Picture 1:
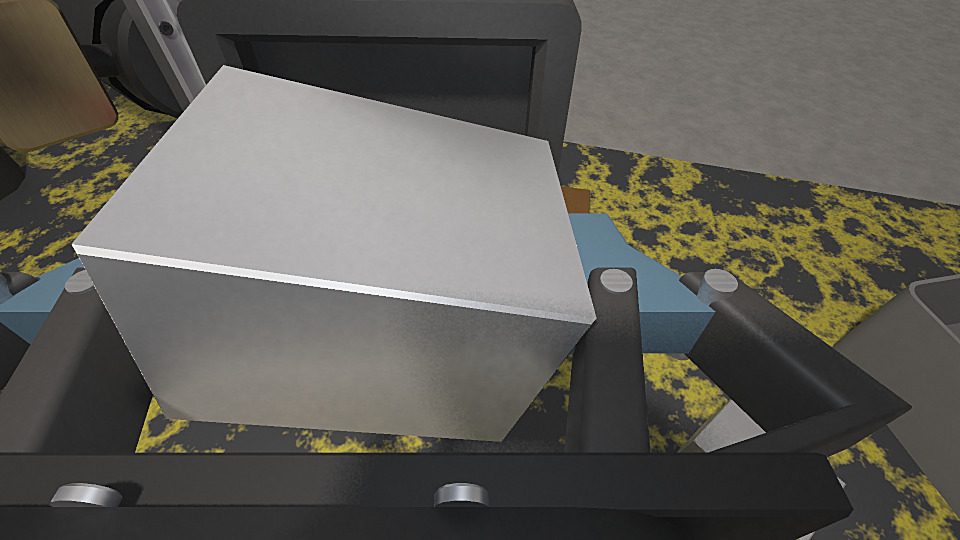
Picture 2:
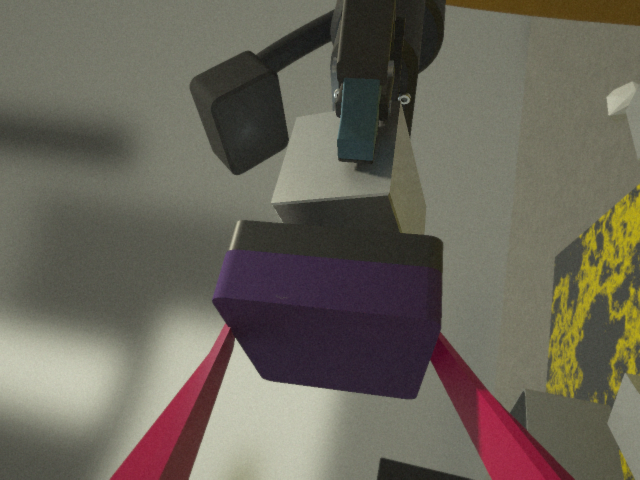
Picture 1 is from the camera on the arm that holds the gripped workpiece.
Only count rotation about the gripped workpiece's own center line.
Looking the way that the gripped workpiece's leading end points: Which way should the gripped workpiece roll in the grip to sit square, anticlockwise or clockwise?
Anticlockwise
